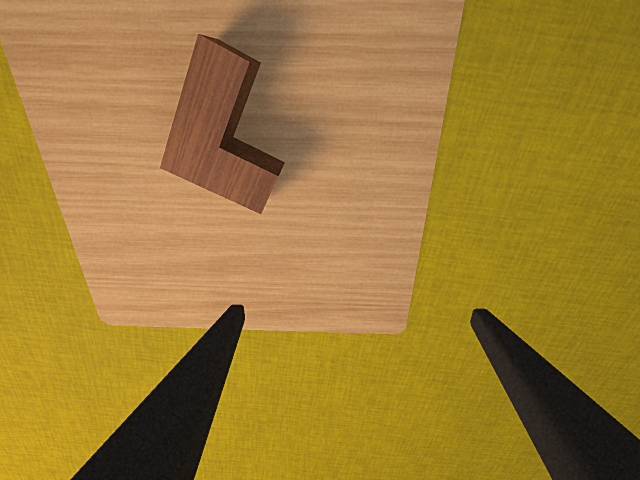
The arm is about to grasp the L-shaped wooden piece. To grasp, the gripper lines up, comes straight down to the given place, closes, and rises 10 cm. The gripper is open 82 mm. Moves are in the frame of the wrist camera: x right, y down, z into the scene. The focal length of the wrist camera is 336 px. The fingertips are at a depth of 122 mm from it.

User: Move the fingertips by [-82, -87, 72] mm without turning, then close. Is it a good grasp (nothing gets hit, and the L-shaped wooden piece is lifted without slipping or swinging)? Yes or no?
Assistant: Yes

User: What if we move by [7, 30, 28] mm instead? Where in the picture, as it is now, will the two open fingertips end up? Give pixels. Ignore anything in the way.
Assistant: [275, 367] and [459, 370]

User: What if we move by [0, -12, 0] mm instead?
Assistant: [244, 279] and [471, 282]

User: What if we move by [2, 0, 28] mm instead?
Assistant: [263, 298] and [447, 301]

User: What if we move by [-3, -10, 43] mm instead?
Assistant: [258, 274] and [426, 276]

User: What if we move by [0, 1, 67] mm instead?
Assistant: [271, 288] and [417, 290]

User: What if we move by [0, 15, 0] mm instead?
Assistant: [244, 354] and [471, 358]

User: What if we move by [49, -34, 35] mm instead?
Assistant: [366, 222] and [543, 225]
